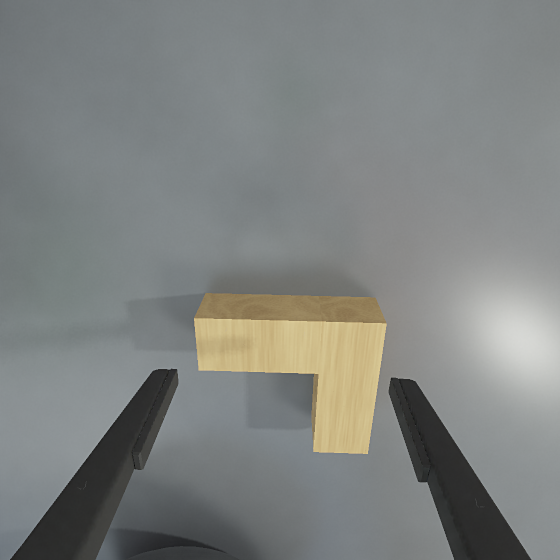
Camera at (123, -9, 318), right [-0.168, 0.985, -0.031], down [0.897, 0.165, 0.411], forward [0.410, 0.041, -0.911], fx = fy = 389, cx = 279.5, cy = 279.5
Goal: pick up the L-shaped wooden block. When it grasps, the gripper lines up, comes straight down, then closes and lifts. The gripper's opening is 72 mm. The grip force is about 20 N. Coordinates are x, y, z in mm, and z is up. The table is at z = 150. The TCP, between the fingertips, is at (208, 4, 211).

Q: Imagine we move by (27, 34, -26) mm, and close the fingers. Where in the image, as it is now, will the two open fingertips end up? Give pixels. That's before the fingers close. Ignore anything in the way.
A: (268, 399) and (435, 406)

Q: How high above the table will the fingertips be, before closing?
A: 35 mm

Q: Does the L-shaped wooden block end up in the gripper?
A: No
